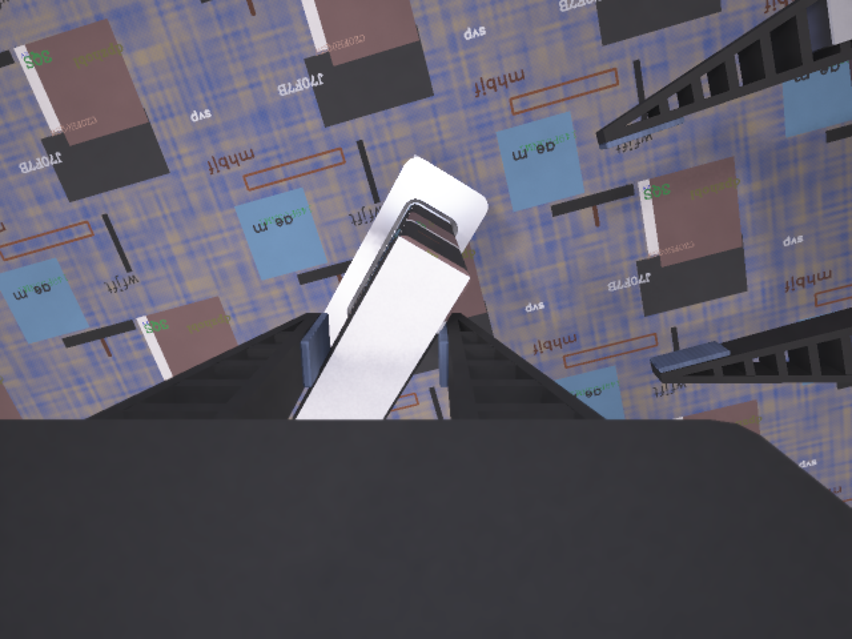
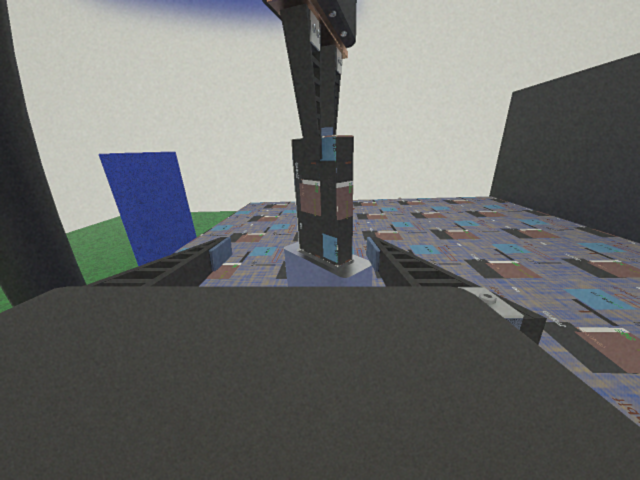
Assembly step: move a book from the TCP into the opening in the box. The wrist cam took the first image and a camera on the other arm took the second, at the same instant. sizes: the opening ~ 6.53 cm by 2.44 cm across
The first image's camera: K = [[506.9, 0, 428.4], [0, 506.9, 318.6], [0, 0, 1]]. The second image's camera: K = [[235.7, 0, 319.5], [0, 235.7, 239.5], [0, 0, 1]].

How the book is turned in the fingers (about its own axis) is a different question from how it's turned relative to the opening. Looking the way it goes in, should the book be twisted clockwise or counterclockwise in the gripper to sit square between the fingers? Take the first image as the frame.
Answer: It should be twisted counterclockwise in the gripper.
